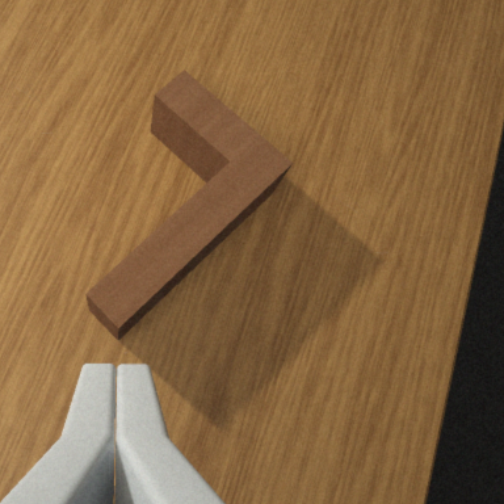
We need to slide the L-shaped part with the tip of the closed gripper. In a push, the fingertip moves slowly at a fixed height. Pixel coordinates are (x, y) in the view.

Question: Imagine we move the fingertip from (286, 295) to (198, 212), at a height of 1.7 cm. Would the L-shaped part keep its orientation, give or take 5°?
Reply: Yes.
